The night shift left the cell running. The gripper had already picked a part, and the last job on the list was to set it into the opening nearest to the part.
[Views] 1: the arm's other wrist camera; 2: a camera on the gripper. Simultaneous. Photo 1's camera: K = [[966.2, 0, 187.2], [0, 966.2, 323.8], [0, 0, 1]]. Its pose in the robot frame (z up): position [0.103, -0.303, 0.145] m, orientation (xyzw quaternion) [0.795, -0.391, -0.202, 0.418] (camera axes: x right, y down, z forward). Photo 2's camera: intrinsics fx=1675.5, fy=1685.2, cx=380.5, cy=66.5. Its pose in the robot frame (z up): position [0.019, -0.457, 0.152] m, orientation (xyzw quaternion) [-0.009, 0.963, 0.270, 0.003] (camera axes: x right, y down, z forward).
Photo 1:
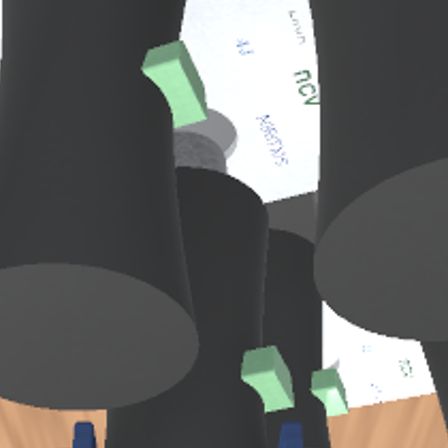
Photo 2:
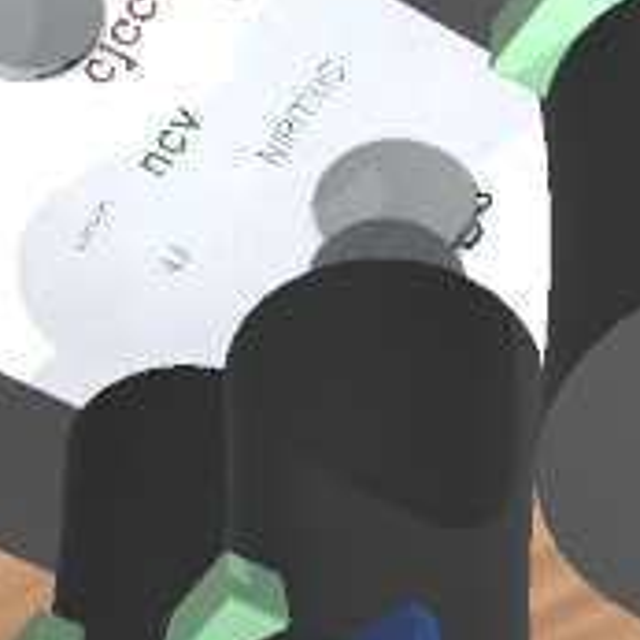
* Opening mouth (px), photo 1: (192, 142)
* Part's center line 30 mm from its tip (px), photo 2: (378, 551)
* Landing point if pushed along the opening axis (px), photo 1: (182, 133)
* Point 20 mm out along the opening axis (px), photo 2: (394, 367)
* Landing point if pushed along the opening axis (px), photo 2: (387, 234)
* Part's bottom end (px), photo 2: (387, 278)
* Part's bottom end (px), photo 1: (182, 162)
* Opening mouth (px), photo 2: (395, 212)

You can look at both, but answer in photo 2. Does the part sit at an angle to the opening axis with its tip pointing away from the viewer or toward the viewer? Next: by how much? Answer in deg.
0°

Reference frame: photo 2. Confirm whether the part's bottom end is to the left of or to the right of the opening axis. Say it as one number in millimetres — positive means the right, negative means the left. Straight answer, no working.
-0.6
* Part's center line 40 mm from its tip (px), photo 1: (185, 384)
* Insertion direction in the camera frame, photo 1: [-0.01, -0.82, 0.57]

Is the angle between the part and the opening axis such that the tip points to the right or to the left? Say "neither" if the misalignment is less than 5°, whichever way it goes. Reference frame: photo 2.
neither
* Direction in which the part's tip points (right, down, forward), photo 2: [0.02, -0.52, 0.85]

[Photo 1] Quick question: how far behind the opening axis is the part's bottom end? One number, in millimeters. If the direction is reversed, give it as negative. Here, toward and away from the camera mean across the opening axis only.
-2.0

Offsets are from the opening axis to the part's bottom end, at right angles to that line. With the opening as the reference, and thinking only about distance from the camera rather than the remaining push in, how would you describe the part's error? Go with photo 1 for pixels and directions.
Closer to the camera than the target
